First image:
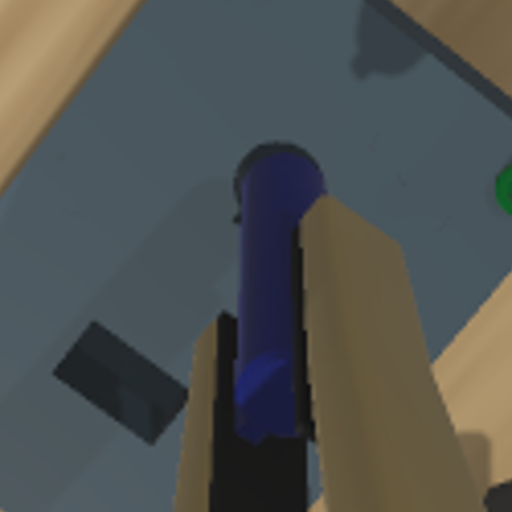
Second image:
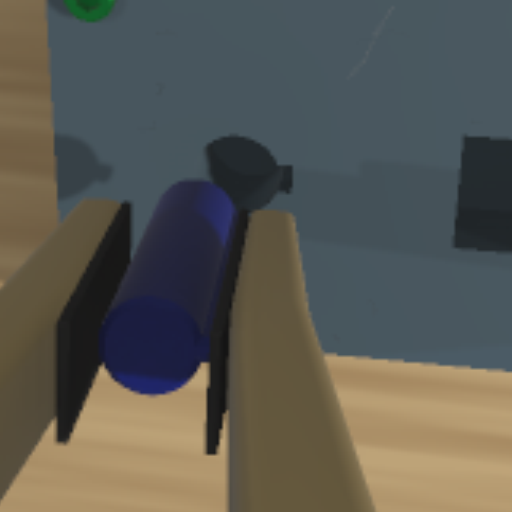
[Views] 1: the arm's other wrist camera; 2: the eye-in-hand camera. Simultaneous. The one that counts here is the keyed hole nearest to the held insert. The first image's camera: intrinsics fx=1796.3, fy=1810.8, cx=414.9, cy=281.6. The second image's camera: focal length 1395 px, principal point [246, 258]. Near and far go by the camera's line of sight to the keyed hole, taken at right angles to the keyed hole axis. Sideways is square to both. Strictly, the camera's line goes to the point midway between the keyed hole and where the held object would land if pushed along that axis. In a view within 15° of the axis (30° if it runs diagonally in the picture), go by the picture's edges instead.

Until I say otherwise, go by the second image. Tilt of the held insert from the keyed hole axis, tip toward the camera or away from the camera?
Away
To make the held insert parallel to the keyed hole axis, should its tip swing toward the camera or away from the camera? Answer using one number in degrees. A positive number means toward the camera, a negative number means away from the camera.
+12.2
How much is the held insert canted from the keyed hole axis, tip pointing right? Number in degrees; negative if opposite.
-1.3
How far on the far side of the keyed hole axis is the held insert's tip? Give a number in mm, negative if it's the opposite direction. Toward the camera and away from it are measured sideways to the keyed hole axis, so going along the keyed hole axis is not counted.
+1.3
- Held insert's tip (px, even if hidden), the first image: [284, 189]
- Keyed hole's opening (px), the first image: [279, 186]
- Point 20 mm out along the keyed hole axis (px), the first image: [260, 235]
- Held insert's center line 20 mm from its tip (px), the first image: [285, 279]
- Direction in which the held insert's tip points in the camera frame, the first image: [-0.07, -0.48, 0.87]
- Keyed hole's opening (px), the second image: [237, 175]
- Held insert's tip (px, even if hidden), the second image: [195, 216]
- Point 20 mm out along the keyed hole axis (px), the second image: [206, 253]
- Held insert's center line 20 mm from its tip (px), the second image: [176, 270]
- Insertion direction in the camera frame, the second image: [0.16, -0.47, 0.87]
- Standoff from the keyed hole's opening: 11.0 mm
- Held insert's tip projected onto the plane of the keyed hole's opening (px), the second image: [212, 175]
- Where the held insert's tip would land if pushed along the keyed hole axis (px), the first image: [293, 164]
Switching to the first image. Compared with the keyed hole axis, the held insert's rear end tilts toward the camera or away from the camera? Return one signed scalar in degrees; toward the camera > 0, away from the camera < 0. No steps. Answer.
-8.5
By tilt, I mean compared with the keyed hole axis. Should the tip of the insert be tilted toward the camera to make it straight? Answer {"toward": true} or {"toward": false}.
{"toward": false}
